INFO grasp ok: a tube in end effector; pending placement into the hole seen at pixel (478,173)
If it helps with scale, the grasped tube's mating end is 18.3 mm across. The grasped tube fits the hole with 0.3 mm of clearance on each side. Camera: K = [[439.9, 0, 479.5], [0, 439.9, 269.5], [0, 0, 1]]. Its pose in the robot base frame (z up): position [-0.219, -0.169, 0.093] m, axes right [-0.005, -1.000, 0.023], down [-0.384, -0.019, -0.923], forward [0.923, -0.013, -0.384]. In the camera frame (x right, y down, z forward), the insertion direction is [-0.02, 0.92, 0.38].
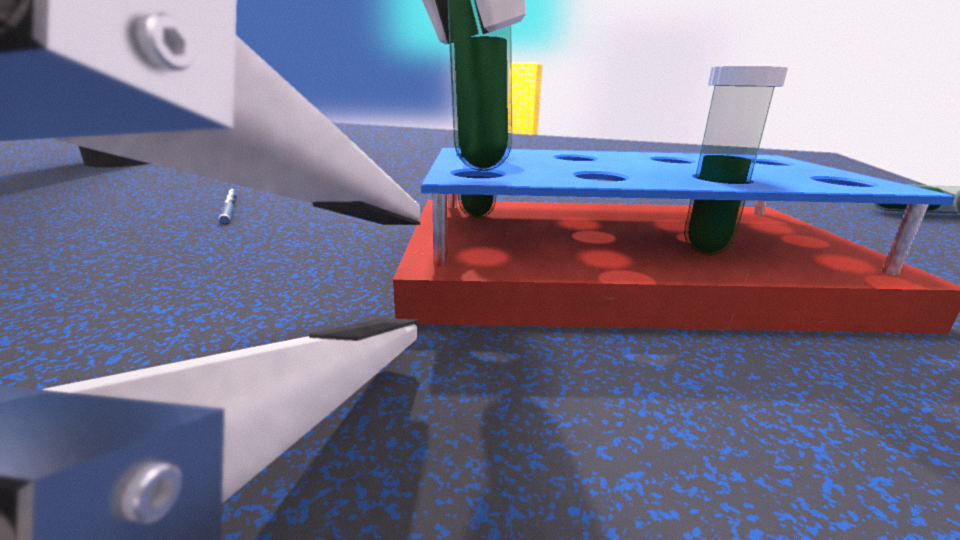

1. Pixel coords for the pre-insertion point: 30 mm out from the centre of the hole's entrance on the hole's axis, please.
[480, 84]
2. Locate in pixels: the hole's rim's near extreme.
[477, 177]
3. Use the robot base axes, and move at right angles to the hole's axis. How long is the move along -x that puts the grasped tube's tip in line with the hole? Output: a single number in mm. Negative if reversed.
-21.2
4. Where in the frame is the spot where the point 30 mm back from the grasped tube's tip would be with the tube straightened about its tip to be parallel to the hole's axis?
[486, 67]
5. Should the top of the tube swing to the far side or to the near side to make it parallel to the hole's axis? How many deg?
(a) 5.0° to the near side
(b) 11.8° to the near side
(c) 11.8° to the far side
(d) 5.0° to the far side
a
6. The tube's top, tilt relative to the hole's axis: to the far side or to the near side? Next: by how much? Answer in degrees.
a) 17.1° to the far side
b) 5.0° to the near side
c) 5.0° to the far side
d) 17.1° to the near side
c
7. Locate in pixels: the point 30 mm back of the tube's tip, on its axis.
[481, 67]
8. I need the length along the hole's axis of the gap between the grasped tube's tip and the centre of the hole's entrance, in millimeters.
4.6 mm
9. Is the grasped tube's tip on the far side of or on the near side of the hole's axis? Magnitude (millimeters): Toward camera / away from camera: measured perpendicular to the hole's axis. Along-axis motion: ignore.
Near side, 21.1 mm
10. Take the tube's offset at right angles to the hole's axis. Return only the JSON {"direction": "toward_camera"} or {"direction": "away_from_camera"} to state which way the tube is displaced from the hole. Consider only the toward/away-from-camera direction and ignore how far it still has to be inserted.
{"direction": "toward_camera"}
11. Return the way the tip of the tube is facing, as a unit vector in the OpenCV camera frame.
[0.03, 0.95, 0.30]
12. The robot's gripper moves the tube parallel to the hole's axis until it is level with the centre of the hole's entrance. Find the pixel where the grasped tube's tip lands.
[483, 185]
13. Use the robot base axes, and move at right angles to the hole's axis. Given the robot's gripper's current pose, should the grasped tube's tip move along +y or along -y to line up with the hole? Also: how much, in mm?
+y, 1.8 mm
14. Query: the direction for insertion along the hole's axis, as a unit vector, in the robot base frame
[0.00, 0.00, -1.00]
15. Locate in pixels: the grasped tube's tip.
[484, 170]
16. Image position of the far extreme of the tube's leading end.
[484, 170]
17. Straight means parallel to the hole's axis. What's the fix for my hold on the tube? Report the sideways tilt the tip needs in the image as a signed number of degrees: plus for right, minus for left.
-3.1°
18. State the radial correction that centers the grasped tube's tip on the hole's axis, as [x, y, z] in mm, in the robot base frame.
[21.2, 1.8, 0.0]
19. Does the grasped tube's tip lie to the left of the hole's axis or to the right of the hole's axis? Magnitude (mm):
Right, 2.0 mm
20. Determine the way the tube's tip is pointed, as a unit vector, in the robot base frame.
[-0.09, -0.05, -0.99]
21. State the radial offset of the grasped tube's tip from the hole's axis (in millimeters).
21.2 mm
